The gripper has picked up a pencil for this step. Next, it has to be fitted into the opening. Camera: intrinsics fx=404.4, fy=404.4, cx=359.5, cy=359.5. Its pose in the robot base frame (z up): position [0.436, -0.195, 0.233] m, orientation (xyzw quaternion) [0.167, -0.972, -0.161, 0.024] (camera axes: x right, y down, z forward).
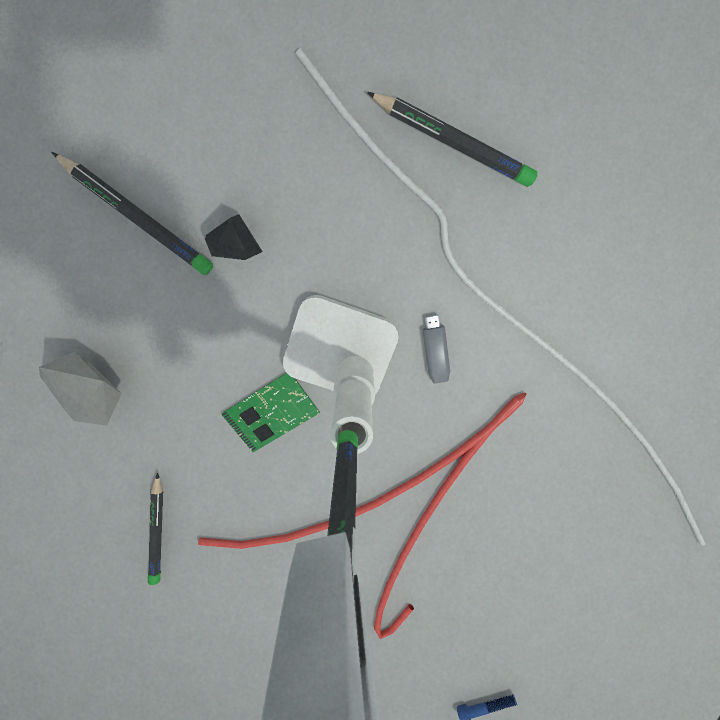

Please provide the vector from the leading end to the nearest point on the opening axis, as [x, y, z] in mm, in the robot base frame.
[-1.2, -1.4, 0.0]

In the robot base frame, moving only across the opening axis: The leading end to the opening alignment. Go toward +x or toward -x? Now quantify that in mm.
-x, 1.2 mm

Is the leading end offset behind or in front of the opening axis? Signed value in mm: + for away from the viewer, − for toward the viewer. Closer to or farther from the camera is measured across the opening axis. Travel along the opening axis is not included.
1.0

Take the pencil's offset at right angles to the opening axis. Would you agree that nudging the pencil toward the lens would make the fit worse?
No

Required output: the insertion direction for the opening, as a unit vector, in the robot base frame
[0.00, 0.00, -1.00]

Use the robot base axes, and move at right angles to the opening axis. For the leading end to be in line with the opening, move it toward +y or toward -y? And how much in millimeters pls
-y, 1.4 mm
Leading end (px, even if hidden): (347, 437)
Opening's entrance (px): (351, 435)
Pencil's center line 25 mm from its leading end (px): (345, 472)
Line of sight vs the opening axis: 29°
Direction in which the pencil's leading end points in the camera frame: [0.01, -0.32, 0.95]
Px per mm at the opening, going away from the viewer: 2.1
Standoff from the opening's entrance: 0.1 mm
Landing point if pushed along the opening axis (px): (347, 437)
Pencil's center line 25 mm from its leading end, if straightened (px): (345, 472)
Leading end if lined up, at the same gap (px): (351, 436)
